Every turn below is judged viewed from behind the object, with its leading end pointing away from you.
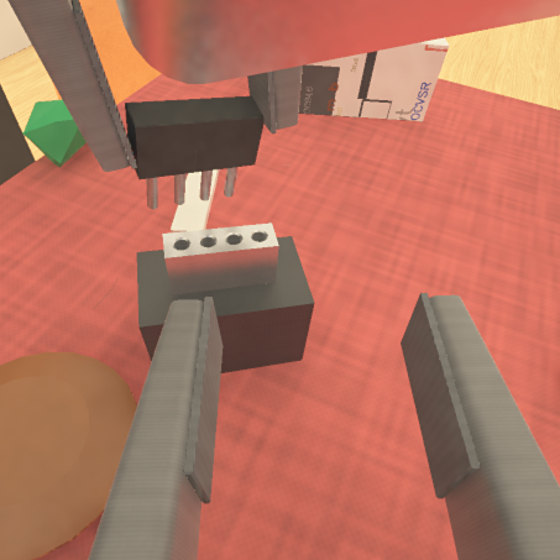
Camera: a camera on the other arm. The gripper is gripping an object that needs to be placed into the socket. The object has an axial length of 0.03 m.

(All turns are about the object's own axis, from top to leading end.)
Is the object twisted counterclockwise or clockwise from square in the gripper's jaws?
Counterclockwise
